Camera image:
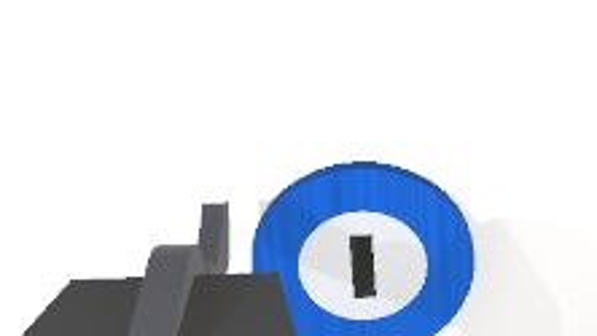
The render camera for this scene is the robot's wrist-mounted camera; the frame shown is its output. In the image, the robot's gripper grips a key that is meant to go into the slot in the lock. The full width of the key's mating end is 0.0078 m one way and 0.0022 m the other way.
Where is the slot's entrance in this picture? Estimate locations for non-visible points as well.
[362, 266]
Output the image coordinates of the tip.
[218, 212]
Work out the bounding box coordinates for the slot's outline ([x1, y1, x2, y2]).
[349, 234, 376, 298]
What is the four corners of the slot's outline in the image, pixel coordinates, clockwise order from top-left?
[349, 235], [371, 234], [376, 297], [354, 298]
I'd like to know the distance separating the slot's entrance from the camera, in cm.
14.4 cm
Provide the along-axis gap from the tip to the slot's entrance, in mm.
3 mm
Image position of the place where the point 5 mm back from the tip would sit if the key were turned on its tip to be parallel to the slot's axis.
[213, 238]
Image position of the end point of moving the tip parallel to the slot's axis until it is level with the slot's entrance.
[220, 197]
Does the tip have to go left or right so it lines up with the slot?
Right
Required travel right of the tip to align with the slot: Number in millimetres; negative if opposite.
16
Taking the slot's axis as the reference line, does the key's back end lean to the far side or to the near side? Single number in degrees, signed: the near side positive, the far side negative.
0.0
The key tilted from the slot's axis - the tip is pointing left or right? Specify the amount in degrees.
0.0°
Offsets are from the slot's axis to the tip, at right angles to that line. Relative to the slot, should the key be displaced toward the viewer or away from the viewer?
Away from the viewer
